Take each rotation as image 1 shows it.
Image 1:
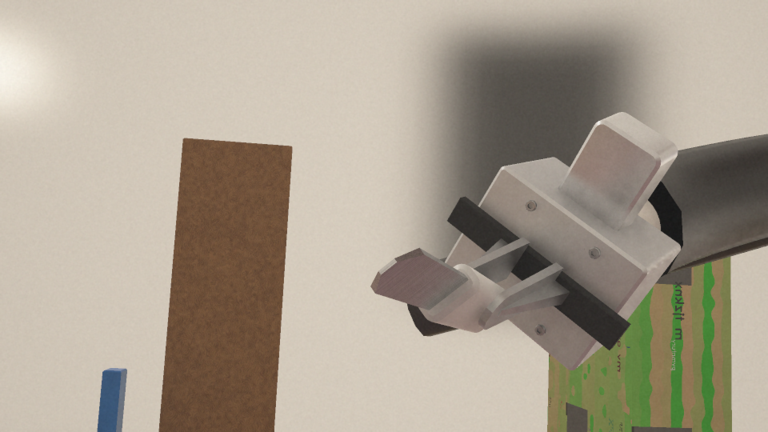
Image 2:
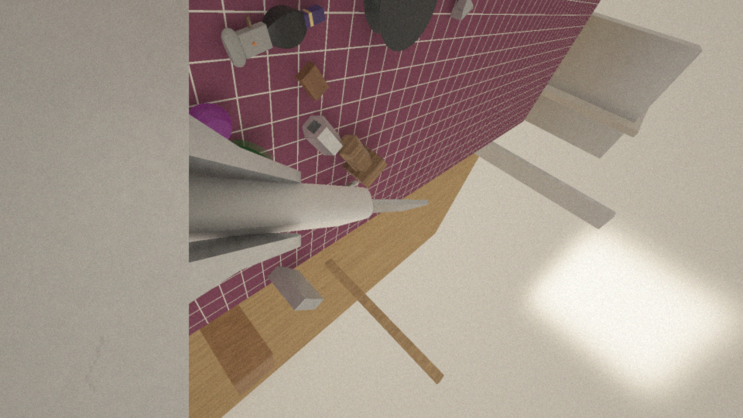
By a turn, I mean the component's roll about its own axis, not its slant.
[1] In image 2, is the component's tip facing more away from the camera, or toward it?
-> away
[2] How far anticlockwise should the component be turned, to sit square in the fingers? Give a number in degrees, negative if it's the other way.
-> +13
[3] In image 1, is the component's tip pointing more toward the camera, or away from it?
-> toward
